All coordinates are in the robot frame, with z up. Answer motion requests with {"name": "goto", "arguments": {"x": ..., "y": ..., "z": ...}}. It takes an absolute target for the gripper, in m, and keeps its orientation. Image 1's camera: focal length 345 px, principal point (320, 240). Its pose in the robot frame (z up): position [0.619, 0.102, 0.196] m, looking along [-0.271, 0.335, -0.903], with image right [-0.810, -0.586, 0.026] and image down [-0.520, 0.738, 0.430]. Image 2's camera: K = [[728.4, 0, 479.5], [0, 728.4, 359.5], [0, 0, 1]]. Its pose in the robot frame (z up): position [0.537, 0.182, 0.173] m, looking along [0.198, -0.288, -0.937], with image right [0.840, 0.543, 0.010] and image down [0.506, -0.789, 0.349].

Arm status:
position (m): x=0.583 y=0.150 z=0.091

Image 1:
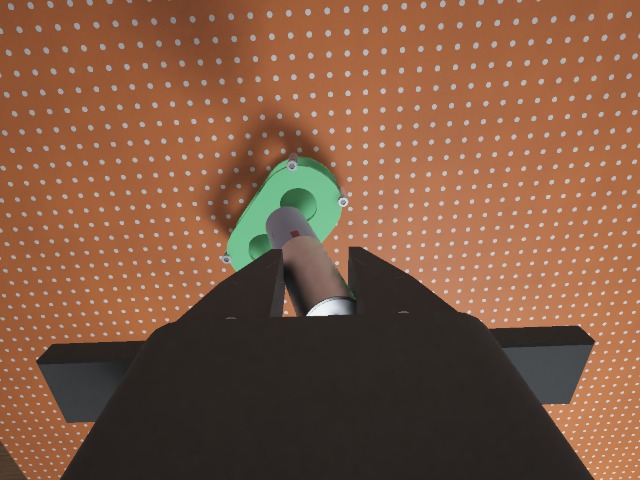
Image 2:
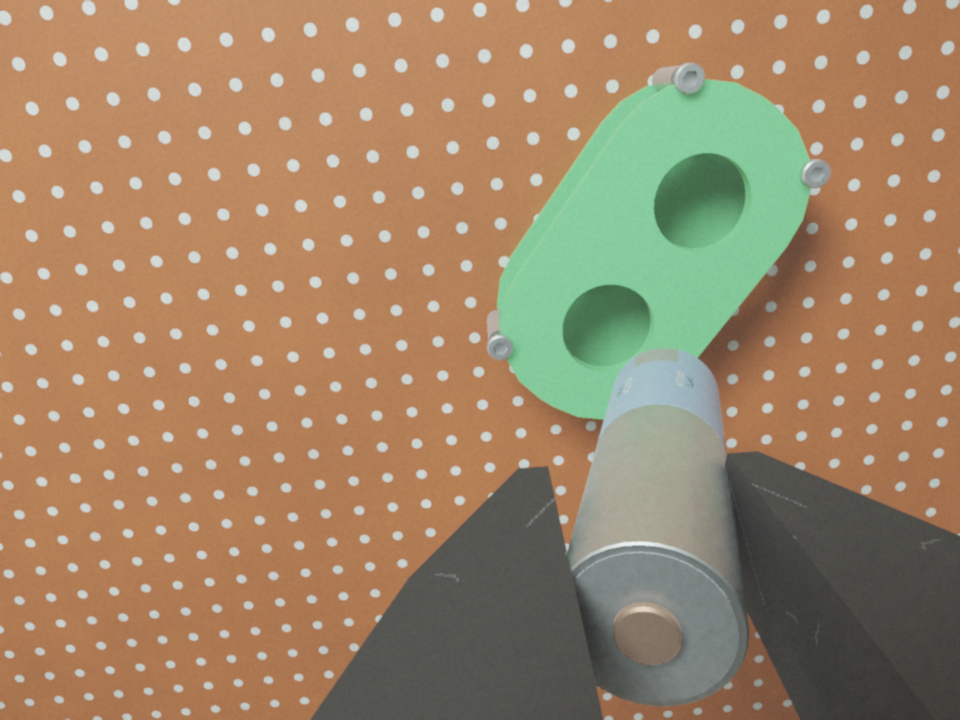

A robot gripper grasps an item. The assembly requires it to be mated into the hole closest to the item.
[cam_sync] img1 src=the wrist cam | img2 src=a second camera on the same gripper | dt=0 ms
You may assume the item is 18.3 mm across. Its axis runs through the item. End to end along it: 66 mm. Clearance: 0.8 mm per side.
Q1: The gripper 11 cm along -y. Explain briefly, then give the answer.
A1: Now at x=0.583 y=0.150 z=0.091
Move by x=0.000 y=-0.110 z=0.000
x: 0.583 + 0.000 = 0.583
y: 0.150 - 0.110 = 0.040
z: 0.091 + 0.000 = 0.091
Answer: {"name": "goto", "arguments": {"x": 0.583, "y": 0.040, "z": 0.091}}

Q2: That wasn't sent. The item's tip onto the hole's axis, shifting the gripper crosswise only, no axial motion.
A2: {"name": "goto", "arguments": {"x": 0.578, "y": 0.149, "z": 0.091}}
